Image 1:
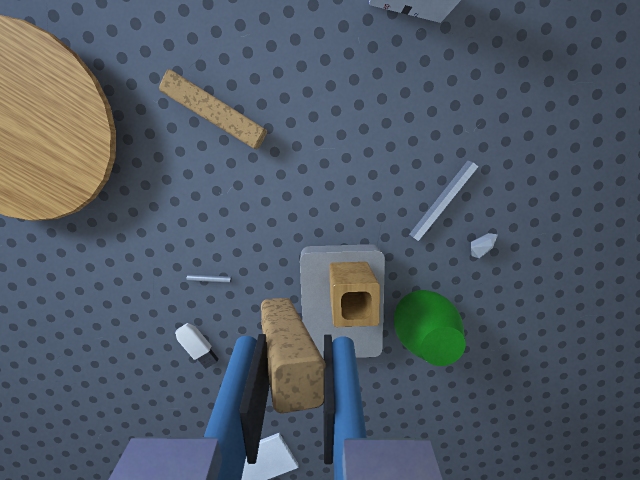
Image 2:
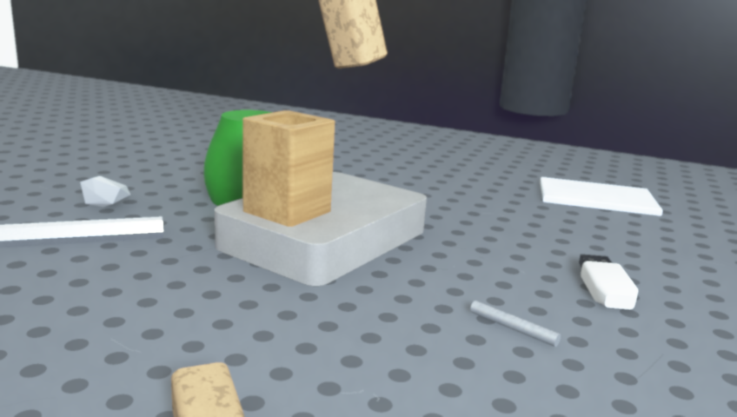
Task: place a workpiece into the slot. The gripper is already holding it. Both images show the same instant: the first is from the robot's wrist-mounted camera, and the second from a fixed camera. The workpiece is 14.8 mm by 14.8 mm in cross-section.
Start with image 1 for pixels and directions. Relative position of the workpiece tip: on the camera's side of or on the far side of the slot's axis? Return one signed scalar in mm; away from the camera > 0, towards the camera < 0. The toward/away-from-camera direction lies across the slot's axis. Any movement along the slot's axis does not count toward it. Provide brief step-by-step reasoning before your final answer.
Image 1: leading end at (276, 312), slot at (356, 305)
Image 2: leading end at (361, 62), slot at (289, 119)
Let g be the gap along the axis, d the offset away from image 1's camera, and s the offset to the right in image 1
s ≈ -42.8 mm
In image 1 it looks -6.9 mm out along the axis: 0.46 g + 0.86 d + 0.22 s = -6.9
In image 2 it looks 20.4 mm out along the axis: 0.98 g + 0.15 d + 0.13 s = 20.4
Solving: g = 28.4 mm, d = -12.2 mm
Final answer: -12.2

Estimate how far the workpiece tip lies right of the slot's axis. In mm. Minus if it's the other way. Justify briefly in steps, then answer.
Leading end at (276, 312), slot at (356, 305)
Gap along the axis ≈ 28.4 mm
Pushed straight in, it lands at (282, 289)
Its miss has a component of 73.1 px left
Scale that way ≈ 1.71 px/mm
Offset = 73.1 / 1.71 = 42.7 mm
Final answer: -42.7

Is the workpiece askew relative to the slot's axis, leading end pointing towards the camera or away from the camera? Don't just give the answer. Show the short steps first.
Leading end at (276, 312)
50 mm back along its center line: (290, 357)
If it were straight, that would be at (258, 386)
The difference has a component of 23.4 px towards the camera
At about 2.64 px/mm, that's 23.4 / 2.64 = 8.9 mm
Its rear end leans asin(8.9 / 50) = 10° that way, so its leading end points away from the camera
Final answer: away

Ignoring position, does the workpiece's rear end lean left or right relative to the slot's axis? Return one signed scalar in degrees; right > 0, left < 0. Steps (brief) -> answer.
Leading end at (276, 312)
50 mm back along its center line: (290, 357)
If it were straight, that would be at (258, 386)
The difference has a component of 34.0 px right
At about 3.06 px/mm, that's 34.0 / 3.06 = 11.1 mm
Its rear end leans asin(11.1 / 50) = 13° that way, so its leading end points left
Final answer: 13
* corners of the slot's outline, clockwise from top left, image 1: (341, 292), (371, 291), (371, 319), (341, 320)
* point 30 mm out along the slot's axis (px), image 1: (364, 333)
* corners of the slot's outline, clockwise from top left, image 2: (257, 118), (287, 113), (320, 119), (291, 125)
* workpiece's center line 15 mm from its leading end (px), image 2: (351, 18)
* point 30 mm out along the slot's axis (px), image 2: (291, 44)
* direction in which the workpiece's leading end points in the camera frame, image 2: [0.23, 0.92, 0.33]
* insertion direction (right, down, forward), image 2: [-0.06, 0.94, 0.32]
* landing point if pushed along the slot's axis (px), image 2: (356, 142)

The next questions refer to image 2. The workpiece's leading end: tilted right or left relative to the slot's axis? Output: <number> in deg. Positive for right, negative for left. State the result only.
17

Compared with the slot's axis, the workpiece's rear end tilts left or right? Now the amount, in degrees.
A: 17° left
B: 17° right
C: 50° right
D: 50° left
A
